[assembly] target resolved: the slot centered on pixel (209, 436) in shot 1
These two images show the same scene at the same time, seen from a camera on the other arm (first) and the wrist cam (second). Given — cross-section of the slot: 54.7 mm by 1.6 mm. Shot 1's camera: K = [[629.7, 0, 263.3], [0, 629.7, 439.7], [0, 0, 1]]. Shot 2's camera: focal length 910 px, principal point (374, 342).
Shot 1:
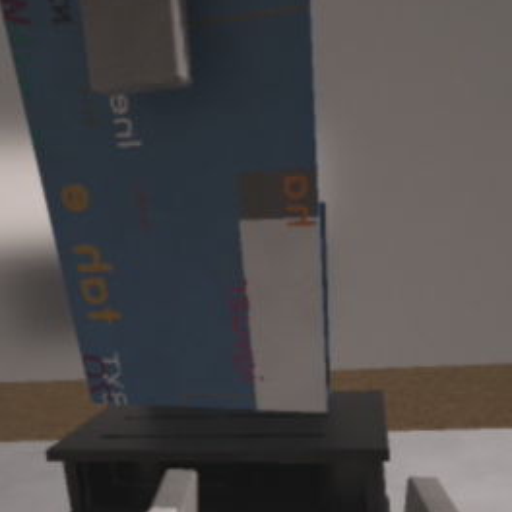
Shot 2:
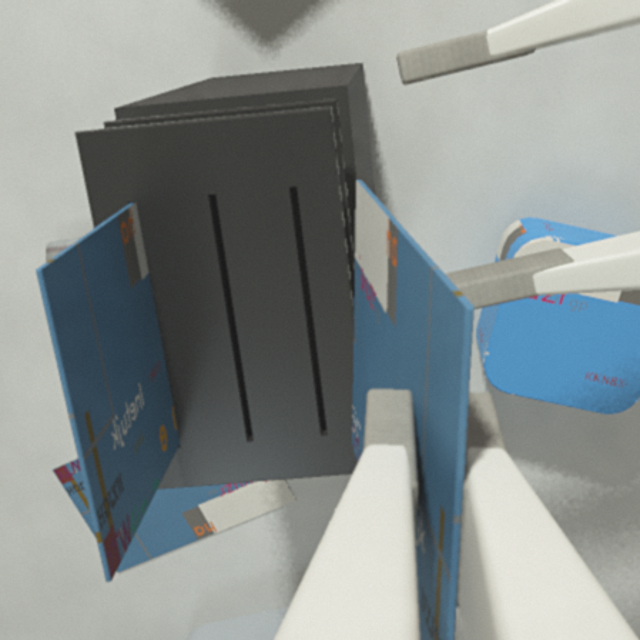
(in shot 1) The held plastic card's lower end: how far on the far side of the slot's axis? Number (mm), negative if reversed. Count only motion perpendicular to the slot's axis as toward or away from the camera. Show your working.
Shot 1: tip at (203, 407), slot at (209, 436)
Shot 2: tip at (356, 317), slot at (309, 317)
Let g be the gap along the axis, d the offset away from shot 1's camera, and s the offset to the right in shot 1
s ≈ -0.6 mm
In shot 1 it looks 6.3 mm out along the axis: 0.95 g + 0.31 d = 6.3
In shot 2 it looks 8.9 mm across the axis (right is positive): -0.8 d - 0.6 s = 8.9
Solving: g = 10.1 mm, d = -10.7 mm
Answer: -10.7

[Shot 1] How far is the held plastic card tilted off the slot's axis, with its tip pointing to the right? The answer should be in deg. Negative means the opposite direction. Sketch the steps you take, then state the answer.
Tip at (203, 407)
50 mm back along its center line: (168, 156)
If it were straight, that would be at (180, 156)
The difference has a component of 11.6 px to the left
At about 5.41 px/mm, that's 11.6 / 5.41 = 2.1 mm
Its tail end leans asin(2.1 / 50) = 2° that way, so its tip points to the right
Answer: 2

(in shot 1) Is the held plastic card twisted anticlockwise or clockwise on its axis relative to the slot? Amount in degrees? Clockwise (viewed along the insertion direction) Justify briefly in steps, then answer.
Across its tip, its midline runs from (98, 403) to (320, 411)
Matched to the slot, that would run from (92, 408) to (322, 405)
So it's rolled about 7° clockwise
Answer: clockwise, 7 degrees

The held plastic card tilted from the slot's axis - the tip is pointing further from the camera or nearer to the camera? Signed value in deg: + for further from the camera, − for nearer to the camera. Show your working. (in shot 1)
If it were straight, the held plastic card would be seen about 75° from end-on
It's seen about 66° from end-on
Its tail end leans 75 - 66 = 9° nearer to the camera, so its tip points further from the camera
Answer: 9
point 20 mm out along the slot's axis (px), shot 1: (201, 353)
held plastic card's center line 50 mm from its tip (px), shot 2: (399, 417)
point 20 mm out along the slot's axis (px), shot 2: (300, 349)
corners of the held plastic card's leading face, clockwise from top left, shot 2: (356, 187), (360, 187), (356, 436), (352, 437)
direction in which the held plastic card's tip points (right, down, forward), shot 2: [-0.15, -0.31, 0.94]
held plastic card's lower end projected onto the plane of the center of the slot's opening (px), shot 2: (358, 302)
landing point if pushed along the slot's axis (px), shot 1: (207, 451)

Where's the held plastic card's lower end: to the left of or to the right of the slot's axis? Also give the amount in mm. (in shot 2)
right, 9.4 mm
